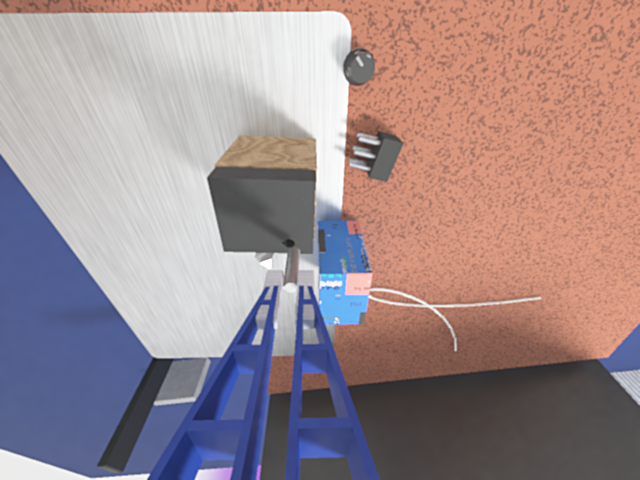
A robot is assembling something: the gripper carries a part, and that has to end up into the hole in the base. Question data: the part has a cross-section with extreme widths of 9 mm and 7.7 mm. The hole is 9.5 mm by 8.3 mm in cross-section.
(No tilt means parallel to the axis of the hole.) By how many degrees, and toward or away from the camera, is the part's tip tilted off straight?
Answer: 5 degrees, away from the camera.
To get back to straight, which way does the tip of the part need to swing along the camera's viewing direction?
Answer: Toward the camera
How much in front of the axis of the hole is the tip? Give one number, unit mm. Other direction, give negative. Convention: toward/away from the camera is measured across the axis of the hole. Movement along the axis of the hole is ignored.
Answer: 1
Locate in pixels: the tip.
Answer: (294, 251)
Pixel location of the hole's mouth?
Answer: (289, 243)
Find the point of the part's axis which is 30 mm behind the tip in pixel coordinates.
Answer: (292, 278)
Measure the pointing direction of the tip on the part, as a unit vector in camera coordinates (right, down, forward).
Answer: [-0.02, -0.52, 0.85]
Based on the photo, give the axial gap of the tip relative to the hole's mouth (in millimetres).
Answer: 10 mm
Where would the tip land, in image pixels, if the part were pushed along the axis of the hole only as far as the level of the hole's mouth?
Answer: (295, 243)
